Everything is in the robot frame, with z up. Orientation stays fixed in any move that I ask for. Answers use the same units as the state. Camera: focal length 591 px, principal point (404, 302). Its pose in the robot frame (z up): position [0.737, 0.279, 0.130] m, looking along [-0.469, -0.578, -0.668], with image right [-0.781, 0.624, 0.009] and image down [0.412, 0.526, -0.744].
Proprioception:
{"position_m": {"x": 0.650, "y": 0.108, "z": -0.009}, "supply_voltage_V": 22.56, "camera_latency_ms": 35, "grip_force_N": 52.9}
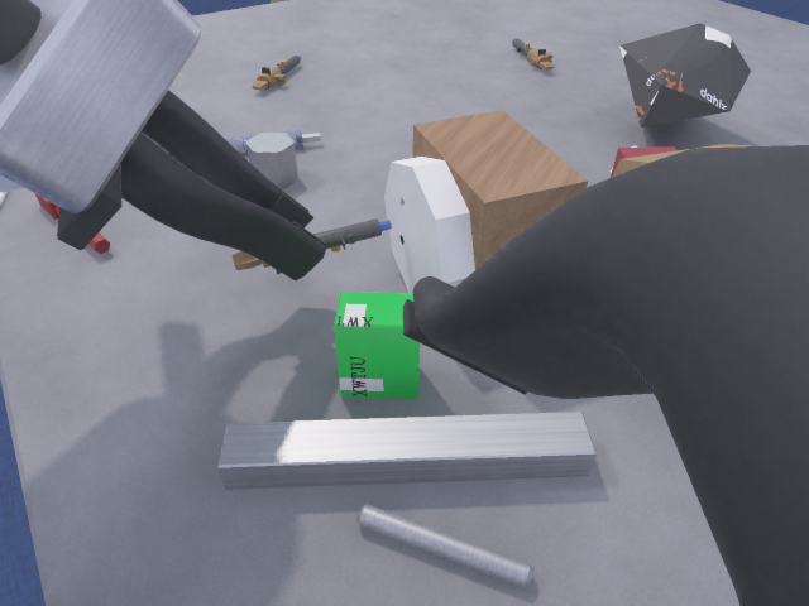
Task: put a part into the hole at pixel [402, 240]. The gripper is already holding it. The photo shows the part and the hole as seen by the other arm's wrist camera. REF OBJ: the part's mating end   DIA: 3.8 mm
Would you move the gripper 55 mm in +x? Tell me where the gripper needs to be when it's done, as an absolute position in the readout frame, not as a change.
{"x": 0.705, "y": 0.108, "z": -0.009}
